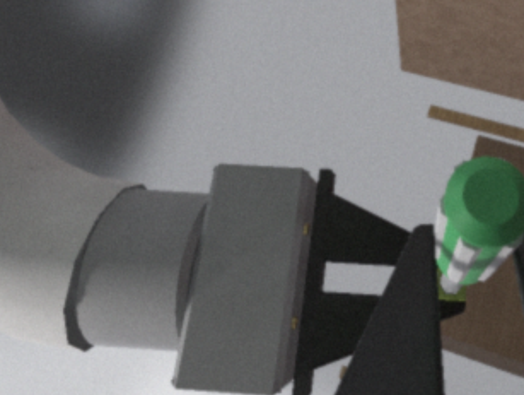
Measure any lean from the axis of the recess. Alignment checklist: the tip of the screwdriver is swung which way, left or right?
left
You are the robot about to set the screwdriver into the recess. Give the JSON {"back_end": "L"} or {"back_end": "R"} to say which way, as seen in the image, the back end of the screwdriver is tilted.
{"back_end": "R"}
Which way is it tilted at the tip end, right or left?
left
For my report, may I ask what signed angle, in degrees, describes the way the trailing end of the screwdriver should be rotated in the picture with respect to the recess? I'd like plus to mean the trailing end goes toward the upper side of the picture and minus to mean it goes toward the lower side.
-5.1°
